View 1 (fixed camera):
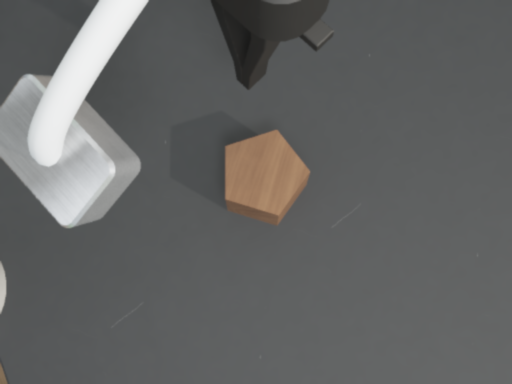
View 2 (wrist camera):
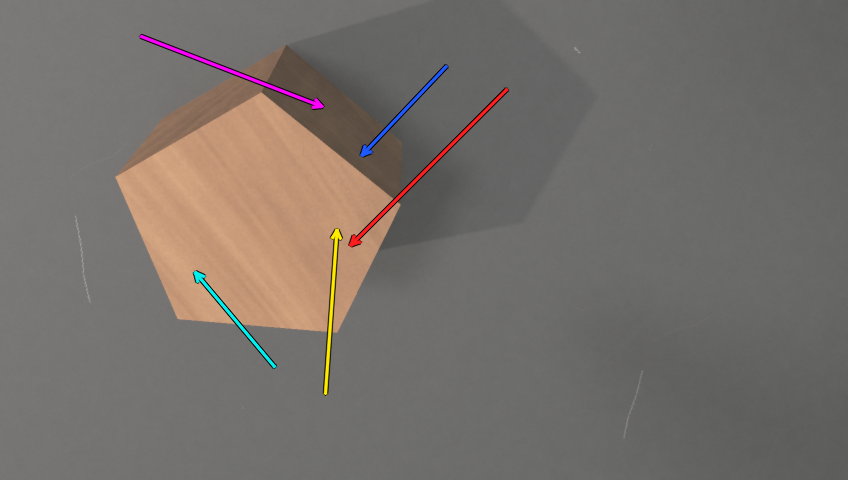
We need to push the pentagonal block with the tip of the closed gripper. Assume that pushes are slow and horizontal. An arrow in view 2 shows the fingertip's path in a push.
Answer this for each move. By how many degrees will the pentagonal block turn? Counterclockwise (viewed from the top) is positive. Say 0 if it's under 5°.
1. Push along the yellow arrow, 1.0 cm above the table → 19
